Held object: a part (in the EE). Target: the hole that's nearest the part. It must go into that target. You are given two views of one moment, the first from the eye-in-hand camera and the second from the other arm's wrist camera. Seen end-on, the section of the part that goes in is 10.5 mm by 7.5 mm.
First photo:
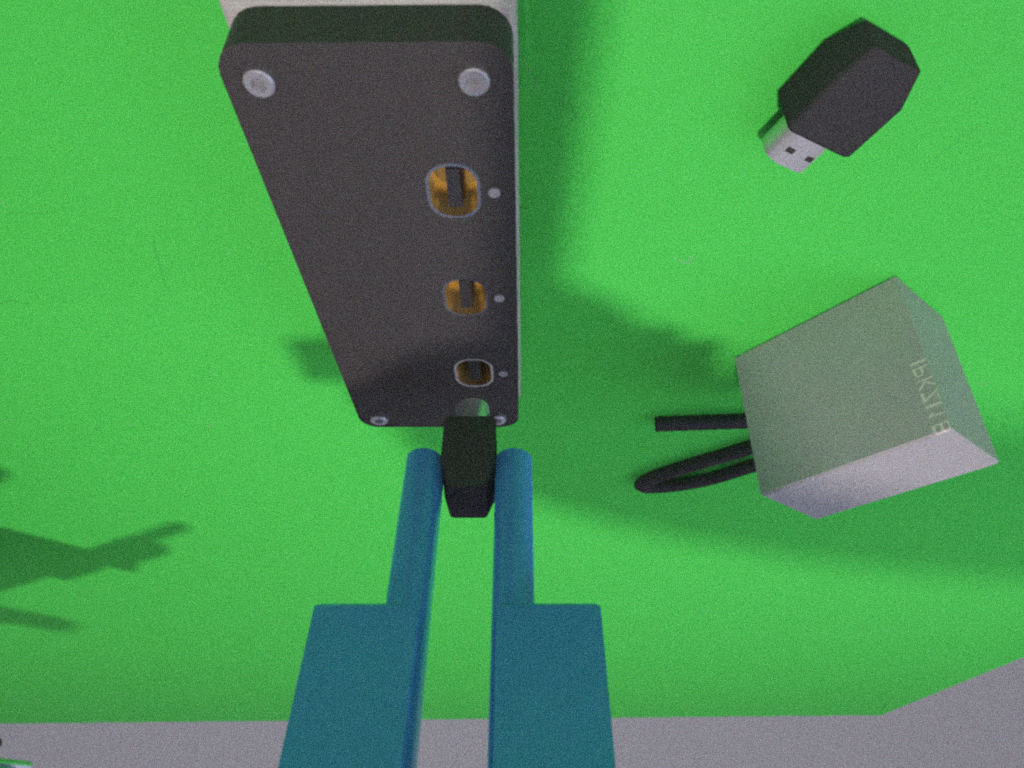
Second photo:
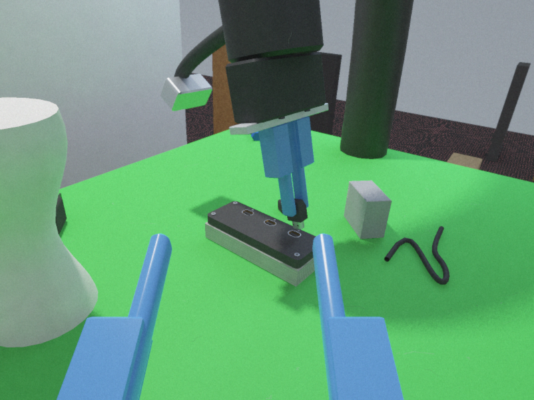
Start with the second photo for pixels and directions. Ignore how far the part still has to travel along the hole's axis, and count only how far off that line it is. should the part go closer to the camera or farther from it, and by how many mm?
farther from the camera, 2 mm
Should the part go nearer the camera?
No
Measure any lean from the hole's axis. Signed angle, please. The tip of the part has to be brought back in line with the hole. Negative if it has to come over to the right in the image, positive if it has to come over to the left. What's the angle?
12°
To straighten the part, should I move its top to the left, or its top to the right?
Top to the right
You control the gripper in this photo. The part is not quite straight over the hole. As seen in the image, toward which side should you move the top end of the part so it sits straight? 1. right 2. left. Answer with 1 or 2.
1
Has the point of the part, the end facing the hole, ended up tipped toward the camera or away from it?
Toward the camera
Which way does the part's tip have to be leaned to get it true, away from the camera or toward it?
Away
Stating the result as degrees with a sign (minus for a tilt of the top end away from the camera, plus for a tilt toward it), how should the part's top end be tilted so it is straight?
+8°
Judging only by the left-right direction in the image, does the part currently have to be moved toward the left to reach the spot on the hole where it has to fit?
Yes
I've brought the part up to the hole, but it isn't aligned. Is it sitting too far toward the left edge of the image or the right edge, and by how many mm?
The right edge, 3 mm
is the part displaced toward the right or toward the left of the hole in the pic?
toward the right
